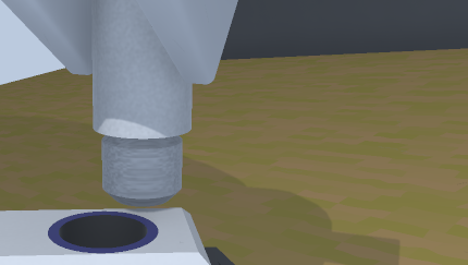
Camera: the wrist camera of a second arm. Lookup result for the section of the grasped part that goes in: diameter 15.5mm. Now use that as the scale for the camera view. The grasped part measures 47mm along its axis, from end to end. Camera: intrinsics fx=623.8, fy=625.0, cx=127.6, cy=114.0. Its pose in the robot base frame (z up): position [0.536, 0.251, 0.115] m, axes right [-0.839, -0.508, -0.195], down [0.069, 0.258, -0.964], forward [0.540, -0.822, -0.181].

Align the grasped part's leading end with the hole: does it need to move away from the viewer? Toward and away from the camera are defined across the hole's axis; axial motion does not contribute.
no

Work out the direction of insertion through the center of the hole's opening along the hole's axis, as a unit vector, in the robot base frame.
[0.17, 0.09, -0.98]
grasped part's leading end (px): (141, 197)
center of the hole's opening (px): (103, 230)
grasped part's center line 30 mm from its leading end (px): (142, 43)
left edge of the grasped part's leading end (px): (114, 197)
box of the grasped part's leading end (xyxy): [114, 188, 169, 206]
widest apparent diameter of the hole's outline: 89 px
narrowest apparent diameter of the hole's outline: 33 px
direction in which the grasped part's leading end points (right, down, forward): [0.00, 0.98, 0.19]
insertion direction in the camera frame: [0.00, 0.98, 0.19]
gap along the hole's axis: 2.1 mm
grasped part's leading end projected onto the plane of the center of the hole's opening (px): (141, 207)
